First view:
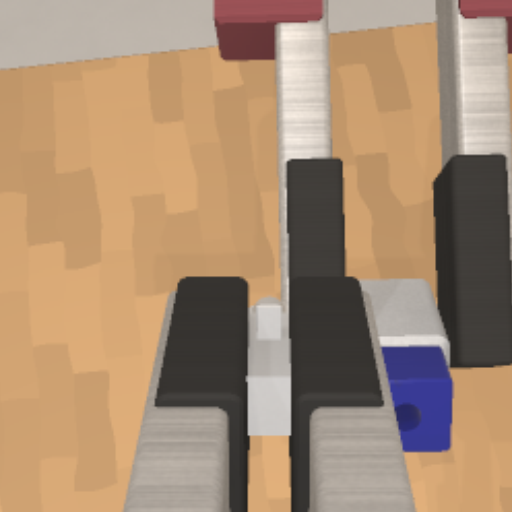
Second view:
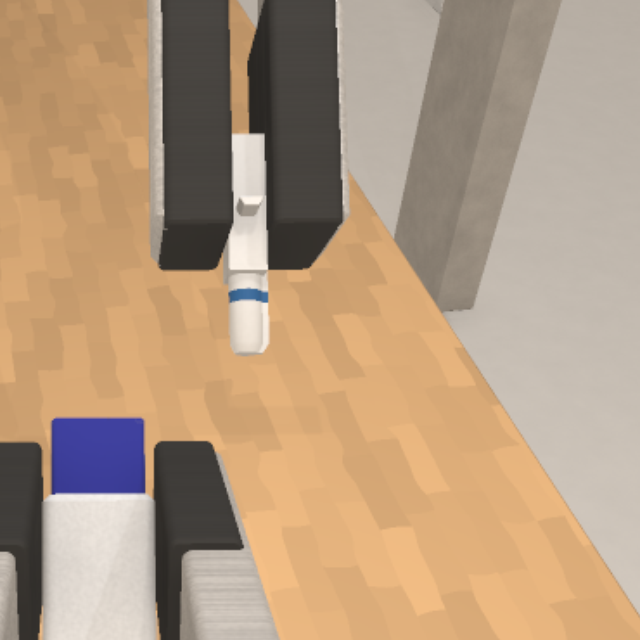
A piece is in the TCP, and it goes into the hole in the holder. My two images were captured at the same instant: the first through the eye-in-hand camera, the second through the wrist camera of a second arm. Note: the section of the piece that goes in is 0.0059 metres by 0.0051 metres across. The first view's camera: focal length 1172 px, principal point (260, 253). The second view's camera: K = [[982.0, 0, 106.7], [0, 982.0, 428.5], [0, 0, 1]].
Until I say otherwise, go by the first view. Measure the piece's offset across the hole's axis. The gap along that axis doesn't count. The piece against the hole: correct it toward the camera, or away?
away
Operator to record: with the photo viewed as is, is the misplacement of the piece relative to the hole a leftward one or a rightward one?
Leftward
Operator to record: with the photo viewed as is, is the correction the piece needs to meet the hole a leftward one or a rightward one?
Rightward
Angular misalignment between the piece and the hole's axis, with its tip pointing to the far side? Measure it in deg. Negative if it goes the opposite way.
1.3
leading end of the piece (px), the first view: (269, 307)
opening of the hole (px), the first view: (405, 417)
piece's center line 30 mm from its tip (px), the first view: (269, 395)
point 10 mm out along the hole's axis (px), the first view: (412, 447)
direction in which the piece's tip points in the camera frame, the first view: [0.01, -0.35, 0.94]
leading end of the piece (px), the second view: (246, 353)
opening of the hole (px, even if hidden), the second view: (97, 423)
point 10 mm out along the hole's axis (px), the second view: (97, 367)
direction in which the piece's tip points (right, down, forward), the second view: [0.01, 0.99, -0.11]
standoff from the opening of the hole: 7.2 mm
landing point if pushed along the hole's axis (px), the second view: (248, 399)
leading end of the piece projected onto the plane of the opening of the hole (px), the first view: (268, 289)
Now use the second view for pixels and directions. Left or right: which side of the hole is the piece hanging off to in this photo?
right
